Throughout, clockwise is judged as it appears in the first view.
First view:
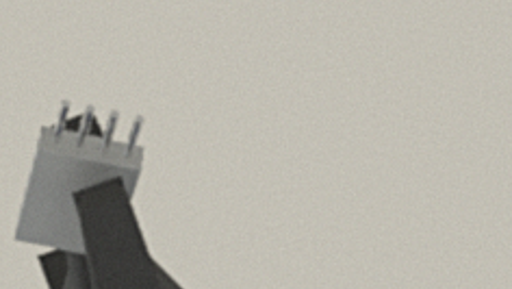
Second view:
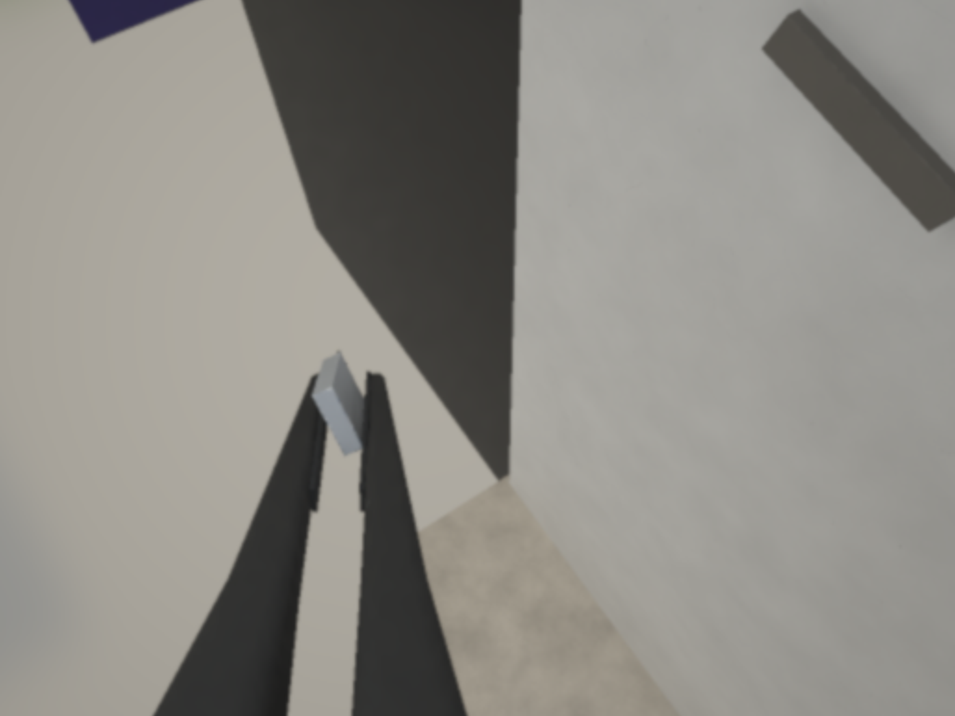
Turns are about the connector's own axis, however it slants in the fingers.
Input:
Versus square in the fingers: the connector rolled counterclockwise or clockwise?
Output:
clockwise

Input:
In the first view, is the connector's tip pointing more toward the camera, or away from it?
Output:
toward
